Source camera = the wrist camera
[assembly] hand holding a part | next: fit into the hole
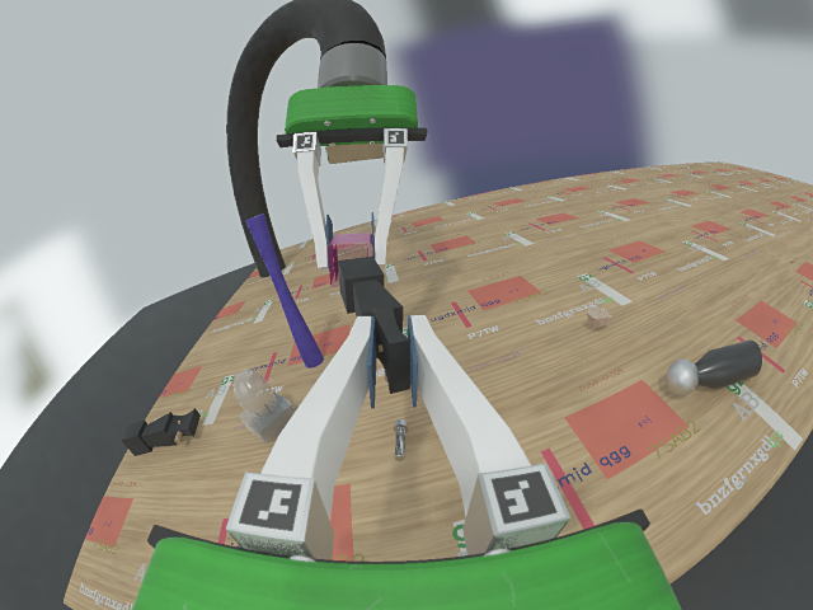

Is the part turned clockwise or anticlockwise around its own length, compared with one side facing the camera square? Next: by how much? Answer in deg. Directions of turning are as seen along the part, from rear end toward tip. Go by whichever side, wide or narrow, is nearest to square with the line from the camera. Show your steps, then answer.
Across its tip, its midline runs from [339, 276] to [371, 271]
Square to the camera, that would run from [340, 280] to [370, 266]
So it's rolled about 19° clockwise
=> 19° clockwise
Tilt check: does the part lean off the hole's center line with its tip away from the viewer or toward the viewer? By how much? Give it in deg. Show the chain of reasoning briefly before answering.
Tip at [355, 273]
50 mm back along its center line: [375, 316]
If it were straight, that would be at [352, 308]
The difference has a component of 7.2 px away from the viewer
At about 1.78 px/mm, that's 7.2 / 1.78 = 4.0 mm
Its rear end leans asin(4.0 / 50) = 5° that way, so its tip points toward the viewer
=> 5° toward
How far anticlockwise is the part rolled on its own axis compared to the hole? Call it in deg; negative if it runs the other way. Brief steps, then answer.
Across its tip, its midline runs from [339, 276] to [371, 271]
Matched to the hole, that would run from [339, 276] to [371, 271]
So it's rolled about 0°
=> 0
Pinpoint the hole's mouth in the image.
[350, 265]
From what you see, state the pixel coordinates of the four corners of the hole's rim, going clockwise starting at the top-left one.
[333, 250], [366, 249], [368, 280], [335, 282]
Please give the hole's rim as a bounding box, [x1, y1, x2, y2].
[333, 249, 368, 282]
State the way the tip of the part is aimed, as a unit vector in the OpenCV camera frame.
[-0.33, -0.52, 0.79]
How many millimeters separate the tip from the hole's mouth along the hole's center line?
Unclear from this far: probably 0 to 22 mm. A closer look would settle it.
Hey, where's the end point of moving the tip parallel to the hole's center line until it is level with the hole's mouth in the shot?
[356, 266]
